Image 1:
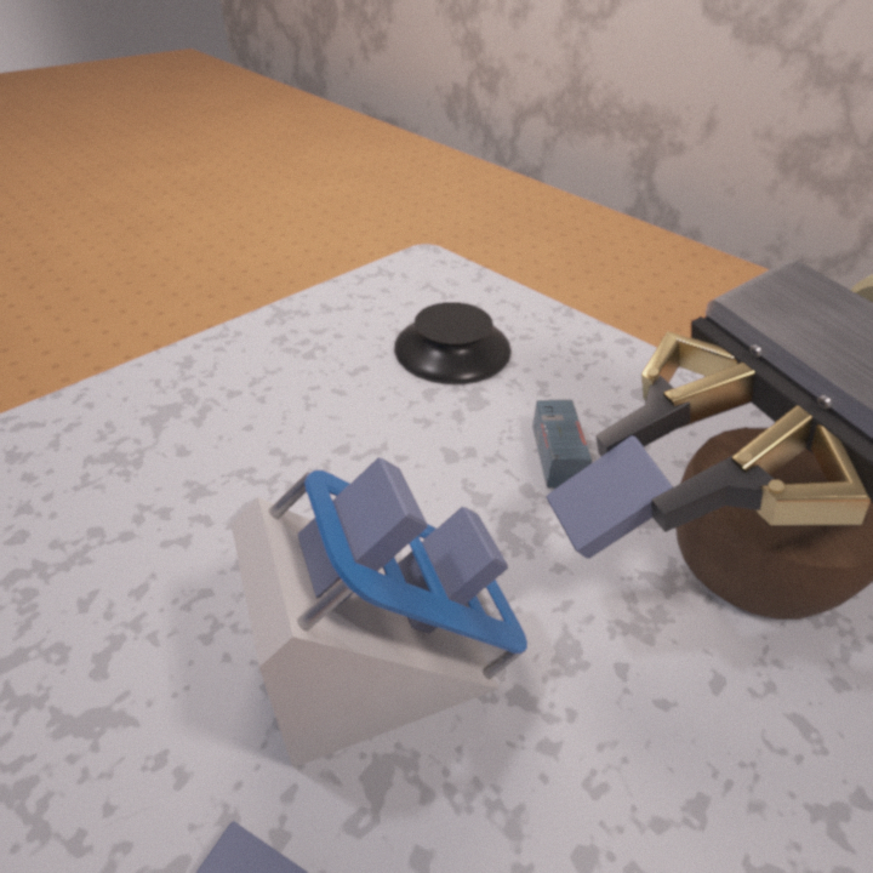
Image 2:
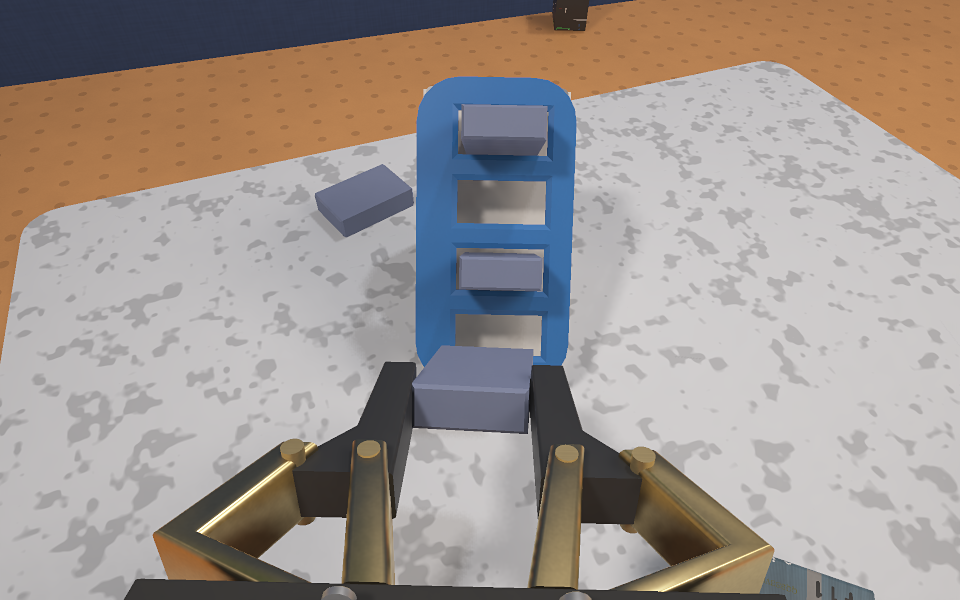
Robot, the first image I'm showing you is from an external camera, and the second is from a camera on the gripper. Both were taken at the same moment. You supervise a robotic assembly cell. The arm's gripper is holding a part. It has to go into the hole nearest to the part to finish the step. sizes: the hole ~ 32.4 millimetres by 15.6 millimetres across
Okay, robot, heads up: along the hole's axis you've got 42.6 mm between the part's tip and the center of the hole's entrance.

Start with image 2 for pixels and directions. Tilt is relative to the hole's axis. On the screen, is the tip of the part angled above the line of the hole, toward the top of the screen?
Yes

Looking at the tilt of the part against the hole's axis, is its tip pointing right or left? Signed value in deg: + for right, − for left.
+5

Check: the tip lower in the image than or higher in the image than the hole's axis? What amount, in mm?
1.3 mm lower

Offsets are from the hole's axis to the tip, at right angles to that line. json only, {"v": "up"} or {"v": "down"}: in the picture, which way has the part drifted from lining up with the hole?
{"v": "down"}
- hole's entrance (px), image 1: [481, 585]
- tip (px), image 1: [565, 527]
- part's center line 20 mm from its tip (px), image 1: [607, 499]
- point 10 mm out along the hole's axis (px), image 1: [499, 570]
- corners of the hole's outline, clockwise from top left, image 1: [455, 550], [475, 560], [508, 621], [487, 612]
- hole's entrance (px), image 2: [498, 335]
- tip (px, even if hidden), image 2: [487, 364]
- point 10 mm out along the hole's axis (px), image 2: [498, 340]
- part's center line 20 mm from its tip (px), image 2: [479, 382]
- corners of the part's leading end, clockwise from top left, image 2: [445, 347], [530, 351], [529, 380], [444, 377]
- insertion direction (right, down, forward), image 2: [0.01, -0.12, 0.99]
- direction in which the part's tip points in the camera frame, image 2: [0.10, -0.16, 0.98]
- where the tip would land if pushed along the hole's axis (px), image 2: [488, 339]
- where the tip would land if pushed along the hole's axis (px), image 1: [487, 593]

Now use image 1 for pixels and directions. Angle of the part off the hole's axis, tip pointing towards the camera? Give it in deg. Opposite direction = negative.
-1

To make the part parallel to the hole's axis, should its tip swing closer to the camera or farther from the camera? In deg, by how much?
1° closer
